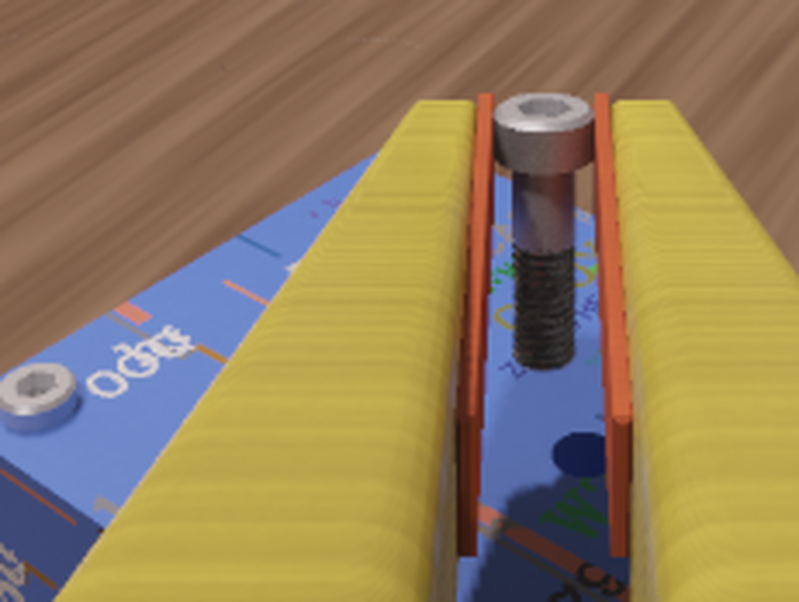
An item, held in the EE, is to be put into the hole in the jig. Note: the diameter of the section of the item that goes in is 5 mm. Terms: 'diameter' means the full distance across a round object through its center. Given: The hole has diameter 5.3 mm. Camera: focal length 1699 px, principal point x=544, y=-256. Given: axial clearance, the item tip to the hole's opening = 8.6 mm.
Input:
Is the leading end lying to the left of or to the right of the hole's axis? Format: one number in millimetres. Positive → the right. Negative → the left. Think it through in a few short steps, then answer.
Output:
Leading end at x=544, y=357, hole at x=584, y=454
Gap along the axis ≈ 8.6 mm
Pushed straight in, it lands at x=544, y=450
Its miss has a component of 40.4 px to the left
Scale that way ≈ 12.71 px/mm
Offset = 40.4 / 12.71 = 3.2 mm
Answer: -3.2
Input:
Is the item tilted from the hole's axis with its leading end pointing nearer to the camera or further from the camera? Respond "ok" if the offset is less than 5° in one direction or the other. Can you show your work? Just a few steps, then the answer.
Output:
If it were straight, the item would be seen about 54° from end-on
It's seen about 63° from end-on
Its back end leans 63 - 54 = 9° further from the camera, so its leading end points nearer to the camera
Answer: nearer
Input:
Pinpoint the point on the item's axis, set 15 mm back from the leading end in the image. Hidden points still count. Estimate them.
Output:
x=544, y=171
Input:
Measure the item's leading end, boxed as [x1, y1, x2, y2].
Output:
[513, 342, 575, 373]
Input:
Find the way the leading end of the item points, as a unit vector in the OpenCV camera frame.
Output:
[0.00, 0.99, 0.13]
